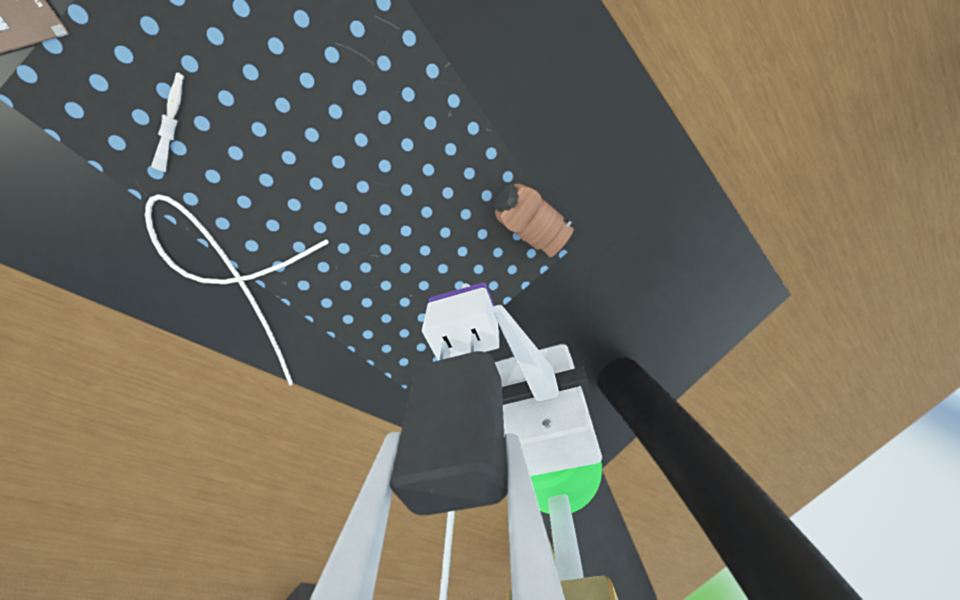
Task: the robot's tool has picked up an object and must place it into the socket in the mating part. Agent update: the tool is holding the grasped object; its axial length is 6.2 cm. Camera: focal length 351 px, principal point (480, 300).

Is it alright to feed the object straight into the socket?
Yes. It's lined up and straight, so slide it straight in.
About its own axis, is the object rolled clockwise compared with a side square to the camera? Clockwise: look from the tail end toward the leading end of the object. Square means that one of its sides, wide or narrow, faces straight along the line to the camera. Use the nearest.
no
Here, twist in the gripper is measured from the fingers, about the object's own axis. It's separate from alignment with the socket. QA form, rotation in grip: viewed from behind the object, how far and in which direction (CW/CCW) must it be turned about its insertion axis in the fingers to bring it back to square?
19.4° CW
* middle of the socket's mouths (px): (461, 338)
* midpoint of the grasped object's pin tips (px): (460, 342)
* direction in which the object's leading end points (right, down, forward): [0.01, -0.56, 0.83]
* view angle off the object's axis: 40.9°
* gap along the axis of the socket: 3 mm
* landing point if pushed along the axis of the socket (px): (461, 338)
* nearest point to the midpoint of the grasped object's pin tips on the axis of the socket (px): (460, 342)
